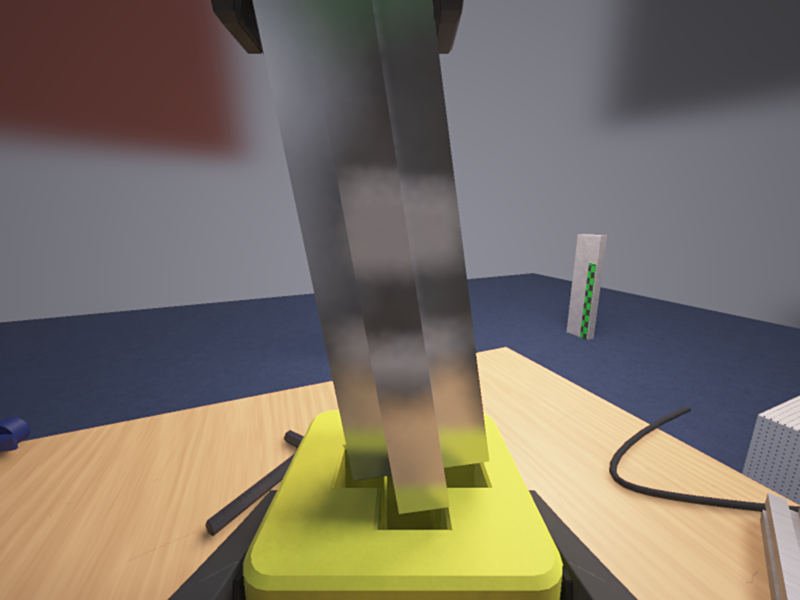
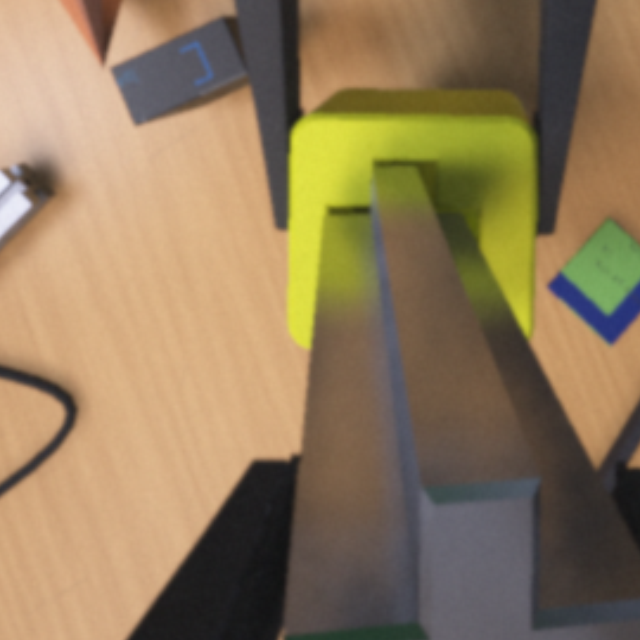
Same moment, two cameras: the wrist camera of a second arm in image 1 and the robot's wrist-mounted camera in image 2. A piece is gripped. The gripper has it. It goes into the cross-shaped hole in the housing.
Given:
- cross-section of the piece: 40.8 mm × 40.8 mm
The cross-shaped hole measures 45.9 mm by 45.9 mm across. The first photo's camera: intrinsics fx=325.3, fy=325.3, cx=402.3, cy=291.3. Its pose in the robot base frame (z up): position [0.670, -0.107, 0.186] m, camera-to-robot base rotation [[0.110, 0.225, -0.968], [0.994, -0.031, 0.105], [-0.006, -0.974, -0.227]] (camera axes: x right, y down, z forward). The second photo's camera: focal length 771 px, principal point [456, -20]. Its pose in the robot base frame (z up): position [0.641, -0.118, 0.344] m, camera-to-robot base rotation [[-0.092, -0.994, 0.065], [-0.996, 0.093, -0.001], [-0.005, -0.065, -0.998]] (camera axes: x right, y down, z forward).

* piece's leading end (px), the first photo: [420, 459]
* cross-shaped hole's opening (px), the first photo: [410, 464]
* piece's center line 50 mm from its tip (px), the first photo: [395, 306]
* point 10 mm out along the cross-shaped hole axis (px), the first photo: [410, 436]
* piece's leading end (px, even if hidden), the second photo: [392, 234]
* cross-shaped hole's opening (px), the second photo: [403, 238]
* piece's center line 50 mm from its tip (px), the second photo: [405, 302]
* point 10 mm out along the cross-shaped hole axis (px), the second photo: [400, 249]
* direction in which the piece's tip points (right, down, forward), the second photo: [-0.14, 0.01, 0.99]
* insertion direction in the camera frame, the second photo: [0.01, 0.01, 1.00]
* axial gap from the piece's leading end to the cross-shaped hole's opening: 3.2 mm
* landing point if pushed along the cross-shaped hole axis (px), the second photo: [393, 231]
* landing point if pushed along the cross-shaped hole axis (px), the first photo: [420, 468]

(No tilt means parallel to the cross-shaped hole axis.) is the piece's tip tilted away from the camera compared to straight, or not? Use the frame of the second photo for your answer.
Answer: yes

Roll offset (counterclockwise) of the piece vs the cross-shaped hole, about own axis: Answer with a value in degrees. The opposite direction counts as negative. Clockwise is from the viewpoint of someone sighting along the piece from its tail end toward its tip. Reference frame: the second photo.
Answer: 0

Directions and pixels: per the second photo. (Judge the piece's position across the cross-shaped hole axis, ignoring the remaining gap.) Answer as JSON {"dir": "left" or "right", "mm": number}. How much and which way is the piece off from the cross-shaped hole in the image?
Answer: {"dir": "left", "mm": 3.5}

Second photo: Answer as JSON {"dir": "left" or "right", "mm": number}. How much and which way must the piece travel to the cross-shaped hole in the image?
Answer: {"dir": "right", "mm": 3.5}
